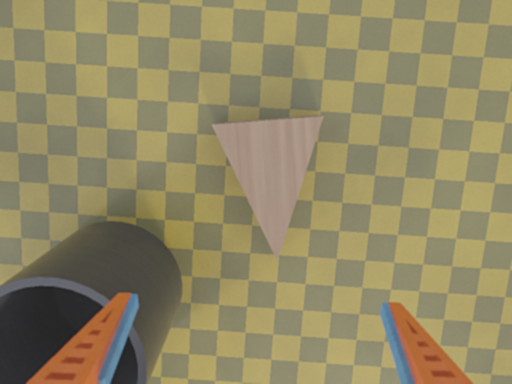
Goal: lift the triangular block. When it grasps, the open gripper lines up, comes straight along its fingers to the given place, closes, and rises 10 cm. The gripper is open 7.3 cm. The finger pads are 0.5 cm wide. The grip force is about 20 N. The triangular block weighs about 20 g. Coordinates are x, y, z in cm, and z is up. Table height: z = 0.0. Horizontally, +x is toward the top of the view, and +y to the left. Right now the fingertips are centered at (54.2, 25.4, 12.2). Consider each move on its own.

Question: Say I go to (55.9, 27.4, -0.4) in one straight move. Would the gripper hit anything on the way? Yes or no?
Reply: Yes

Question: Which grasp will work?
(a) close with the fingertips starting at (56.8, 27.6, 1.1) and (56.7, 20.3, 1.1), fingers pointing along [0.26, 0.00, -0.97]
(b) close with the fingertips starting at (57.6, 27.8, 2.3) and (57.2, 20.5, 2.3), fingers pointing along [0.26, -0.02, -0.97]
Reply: (a)

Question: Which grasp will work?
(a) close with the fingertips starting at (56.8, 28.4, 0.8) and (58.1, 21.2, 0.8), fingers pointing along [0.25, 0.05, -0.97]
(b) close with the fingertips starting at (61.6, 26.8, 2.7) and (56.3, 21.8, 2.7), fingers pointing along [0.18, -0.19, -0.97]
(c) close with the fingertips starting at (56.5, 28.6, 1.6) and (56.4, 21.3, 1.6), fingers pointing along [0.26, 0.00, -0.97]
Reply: (a)

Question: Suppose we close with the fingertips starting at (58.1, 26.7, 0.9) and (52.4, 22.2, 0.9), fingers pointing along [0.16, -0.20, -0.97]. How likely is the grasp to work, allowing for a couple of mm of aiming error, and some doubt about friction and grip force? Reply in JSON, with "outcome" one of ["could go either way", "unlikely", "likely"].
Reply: {"outcome": "unlikely"}

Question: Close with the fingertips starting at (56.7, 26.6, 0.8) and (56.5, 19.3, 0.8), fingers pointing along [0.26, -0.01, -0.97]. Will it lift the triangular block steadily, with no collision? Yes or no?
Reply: No

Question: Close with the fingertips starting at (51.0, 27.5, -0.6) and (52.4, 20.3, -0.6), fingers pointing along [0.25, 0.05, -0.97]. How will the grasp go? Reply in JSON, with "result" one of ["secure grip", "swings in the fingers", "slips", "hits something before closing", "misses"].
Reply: {"result": "hits something before closing"}

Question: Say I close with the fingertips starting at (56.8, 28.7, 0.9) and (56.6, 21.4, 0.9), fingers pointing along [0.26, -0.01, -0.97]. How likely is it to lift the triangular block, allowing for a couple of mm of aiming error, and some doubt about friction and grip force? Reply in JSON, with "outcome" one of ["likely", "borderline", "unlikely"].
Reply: {"outcome": "likely"}
